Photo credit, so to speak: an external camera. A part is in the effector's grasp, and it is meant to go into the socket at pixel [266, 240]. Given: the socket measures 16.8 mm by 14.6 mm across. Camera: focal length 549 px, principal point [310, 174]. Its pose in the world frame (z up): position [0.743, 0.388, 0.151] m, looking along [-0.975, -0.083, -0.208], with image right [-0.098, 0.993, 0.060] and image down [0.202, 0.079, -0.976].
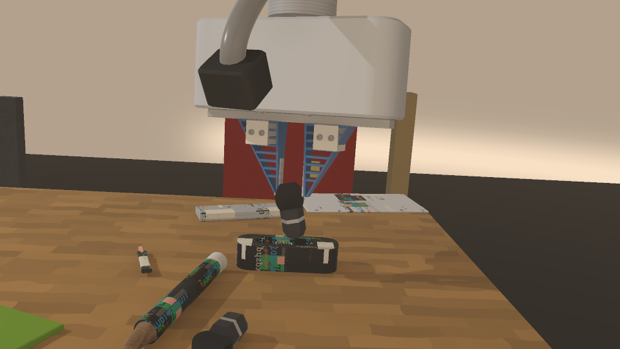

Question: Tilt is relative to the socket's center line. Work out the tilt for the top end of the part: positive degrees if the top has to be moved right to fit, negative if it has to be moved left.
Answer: +12°

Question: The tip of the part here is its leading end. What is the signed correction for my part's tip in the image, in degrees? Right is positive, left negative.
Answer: -12°

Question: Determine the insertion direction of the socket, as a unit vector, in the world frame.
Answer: [0.00, 0.00, -1.00]

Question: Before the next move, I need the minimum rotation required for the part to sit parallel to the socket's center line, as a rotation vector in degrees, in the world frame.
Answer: [-12, 0, 0]

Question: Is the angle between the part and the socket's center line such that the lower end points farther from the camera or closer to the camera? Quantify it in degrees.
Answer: 2° closer

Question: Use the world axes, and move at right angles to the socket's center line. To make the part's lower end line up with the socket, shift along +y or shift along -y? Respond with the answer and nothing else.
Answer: -y

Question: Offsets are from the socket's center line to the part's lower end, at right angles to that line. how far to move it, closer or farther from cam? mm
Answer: farther, 17 mm

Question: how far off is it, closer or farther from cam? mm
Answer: closer, 17 mm

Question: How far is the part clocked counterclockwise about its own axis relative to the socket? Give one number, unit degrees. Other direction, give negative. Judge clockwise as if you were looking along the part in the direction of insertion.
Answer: -1
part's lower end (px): [295, 236]
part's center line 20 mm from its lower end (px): [291, 208]
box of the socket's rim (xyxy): [255, 236, 277, 243]
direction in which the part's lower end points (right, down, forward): [0.15, 0.97, 0.18]
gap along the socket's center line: 10 mm
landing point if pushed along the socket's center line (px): [294, 249]
